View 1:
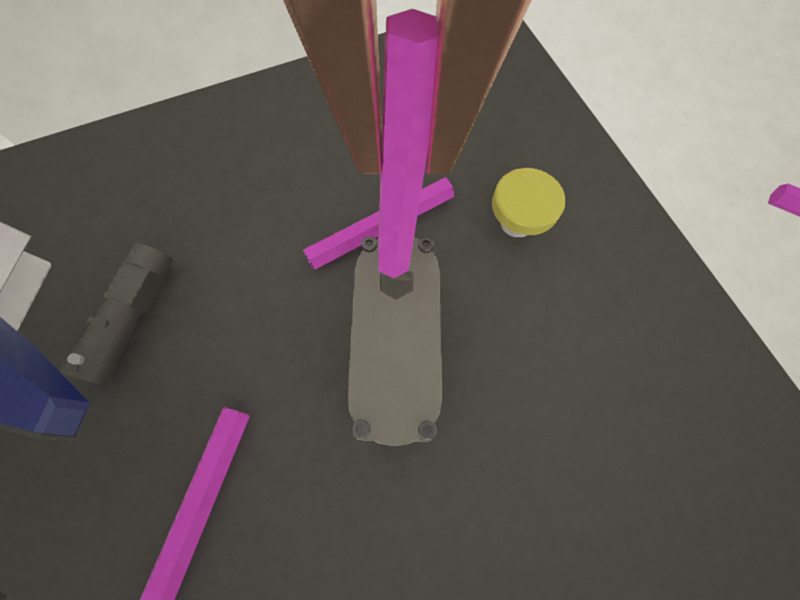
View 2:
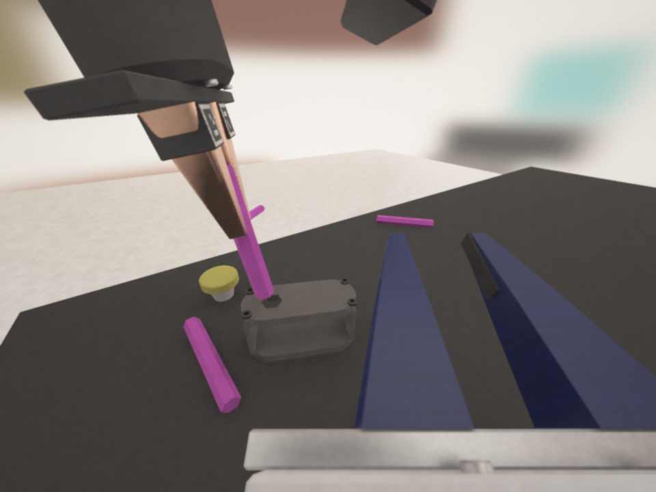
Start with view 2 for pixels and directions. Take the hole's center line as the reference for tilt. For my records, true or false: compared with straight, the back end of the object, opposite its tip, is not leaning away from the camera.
False
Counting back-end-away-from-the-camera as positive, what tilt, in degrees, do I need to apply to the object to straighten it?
-5.1 degrees
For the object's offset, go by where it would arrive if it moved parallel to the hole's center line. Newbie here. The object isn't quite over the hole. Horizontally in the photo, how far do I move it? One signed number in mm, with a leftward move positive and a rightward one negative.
-3.8 mm
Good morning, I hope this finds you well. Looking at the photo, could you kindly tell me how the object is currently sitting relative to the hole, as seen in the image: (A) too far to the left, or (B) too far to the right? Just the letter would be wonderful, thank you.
A
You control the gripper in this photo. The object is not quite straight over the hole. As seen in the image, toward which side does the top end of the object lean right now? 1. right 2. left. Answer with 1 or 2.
2
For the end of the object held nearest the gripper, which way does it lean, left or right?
left
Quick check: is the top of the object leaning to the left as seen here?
Yes.
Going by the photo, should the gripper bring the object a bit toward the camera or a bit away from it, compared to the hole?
A bit away from the camera, 0.6 mm.
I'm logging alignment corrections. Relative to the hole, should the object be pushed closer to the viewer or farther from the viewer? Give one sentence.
It should be pushed farther from the viewer.
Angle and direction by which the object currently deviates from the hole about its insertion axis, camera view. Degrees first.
5.5° counterclockwise
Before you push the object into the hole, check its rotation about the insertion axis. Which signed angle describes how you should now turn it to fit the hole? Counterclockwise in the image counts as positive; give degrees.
-5.5°
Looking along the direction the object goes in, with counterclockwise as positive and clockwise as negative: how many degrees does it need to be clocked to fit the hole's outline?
-5.5°
